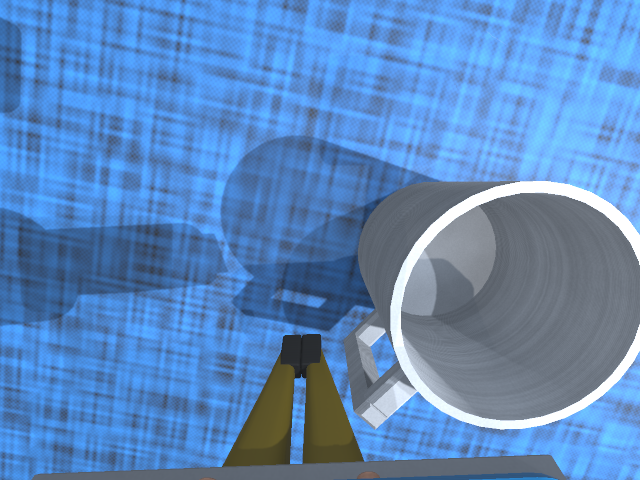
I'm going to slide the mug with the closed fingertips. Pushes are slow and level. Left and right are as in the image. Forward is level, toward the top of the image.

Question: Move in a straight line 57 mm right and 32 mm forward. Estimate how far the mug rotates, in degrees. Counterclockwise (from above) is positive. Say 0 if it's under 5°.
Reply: -27

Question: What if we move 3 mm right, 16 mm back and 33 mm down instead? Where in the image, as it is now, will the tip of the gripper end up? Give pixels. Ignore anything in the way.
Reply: [313, 337]

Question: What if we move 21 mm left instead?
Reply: [246, 341]
